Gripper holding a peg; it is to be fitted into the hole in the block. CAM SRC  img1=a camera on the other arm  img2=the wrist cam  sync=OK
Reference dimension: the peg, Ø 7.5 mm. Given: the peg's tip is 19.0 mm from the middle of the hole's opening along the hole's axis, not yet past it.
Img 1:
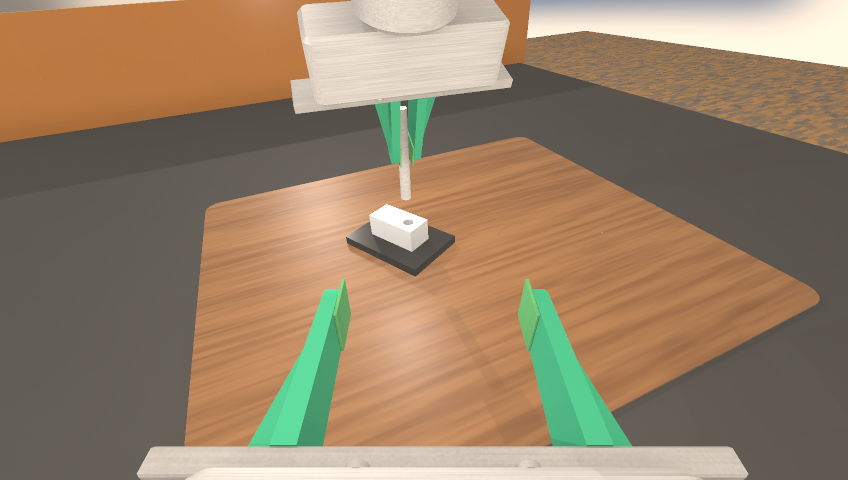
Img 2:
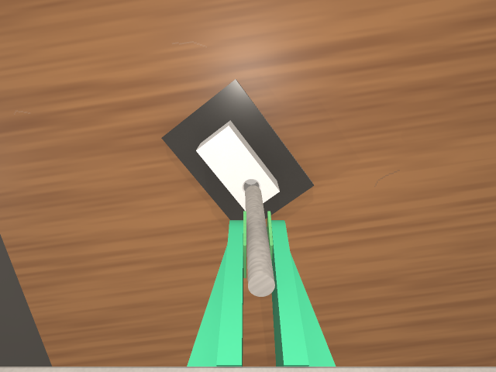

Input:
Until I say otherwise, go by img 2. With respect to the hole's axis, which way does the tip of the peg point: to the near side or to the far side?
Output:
Near side
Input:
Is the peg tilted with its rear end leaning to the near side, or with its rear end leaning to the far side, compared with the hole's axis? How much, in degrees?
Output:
Far side, 3°
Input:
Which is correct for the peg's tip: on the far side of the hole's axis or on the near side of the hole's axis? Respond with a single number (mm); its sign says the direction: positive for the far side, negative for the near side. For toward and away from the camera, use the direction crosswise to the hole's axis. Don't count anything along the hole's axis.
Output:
-4
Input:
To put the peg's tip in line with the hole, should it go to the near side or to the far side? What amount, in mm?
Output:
Far side, 4 mm
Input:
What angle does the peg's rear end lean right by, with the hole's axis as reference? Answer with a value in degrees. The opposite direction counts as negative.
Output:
1
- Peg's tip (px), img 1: (406, 197)
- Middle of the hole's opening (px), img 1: (408, 221)
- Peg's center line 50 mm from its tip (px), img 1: (402, 133)
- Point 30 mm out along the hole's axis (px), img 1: (405, 186)
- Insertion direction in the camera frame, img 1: [0.05, 0.81, 0.58]
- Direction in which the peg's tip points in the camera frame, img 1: [0.02, 0.79, 0.62]
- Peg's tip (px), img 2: (253, 193)
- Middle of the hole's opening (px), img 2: (251, 187)
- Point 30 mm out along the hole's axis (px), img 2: (252, 210)
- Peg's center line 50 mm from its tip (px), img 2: (258, 252)
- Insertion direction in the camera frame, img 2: [0.00, -0.29, 0.96]
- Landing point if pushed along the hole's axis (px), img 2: (252, 180)
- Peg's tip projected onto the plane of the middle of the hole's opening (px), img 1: (407, 218)
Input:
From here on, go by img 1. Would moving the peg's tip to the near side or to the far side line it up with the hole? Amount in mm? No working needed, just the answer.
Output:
Near side, 4 mm
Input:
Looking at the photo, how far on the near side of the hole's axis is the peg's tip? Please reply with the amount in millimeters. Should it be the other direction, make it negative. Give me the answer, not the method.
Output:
-4
